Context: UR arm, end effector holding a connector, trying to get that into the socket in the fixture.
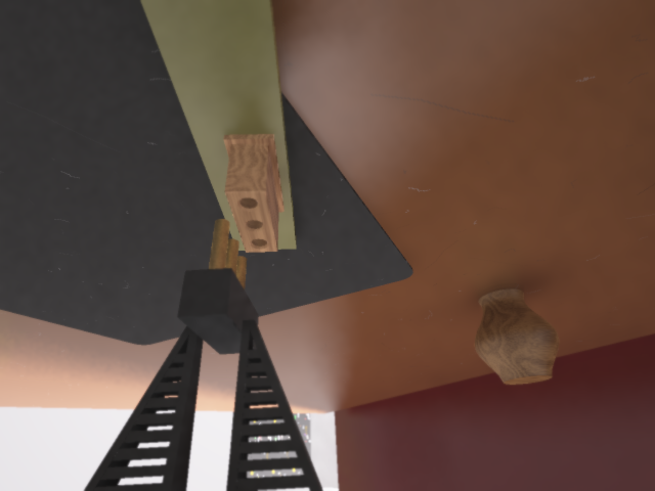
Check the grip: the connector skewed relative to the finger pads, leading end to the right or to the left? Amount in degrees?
0 degrees

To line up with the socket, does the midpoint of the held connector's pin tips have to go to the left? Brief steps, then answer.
Leading end at (232, 242), socket at (254, 226)
Gap along the axis ≈ 4.0 mm
Pushed straight in, it lands at (233, 233)
Its miss has a component of 20.4 px to the left
Scale that way ≈ 2.91 px/mm
Offset = 20.4 / 2.91 = 7.0 mm
Final answer: No

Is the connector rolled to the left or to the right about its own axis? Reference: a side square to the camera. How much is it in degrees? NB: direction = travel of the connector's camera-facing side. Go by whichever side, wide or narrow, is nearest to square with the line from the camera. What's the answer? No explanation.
18 degrees left

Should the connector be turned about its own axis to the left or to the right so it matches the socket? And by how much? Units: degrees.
3 degrees right

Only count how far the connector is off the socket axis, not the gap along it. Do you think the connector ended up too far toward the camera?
No

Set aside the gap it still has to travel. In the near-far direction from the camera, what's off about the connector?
It's too far from the camera.

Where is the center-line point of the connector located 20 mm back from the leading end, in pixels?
(227, 294)

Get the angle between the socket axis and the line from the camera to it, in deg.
56

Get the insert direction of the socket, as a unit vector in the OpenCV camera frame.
[-0.05, -0.85, 0.52]

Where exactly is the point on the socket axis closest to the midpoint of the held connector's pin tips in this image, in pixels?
(253, 235)
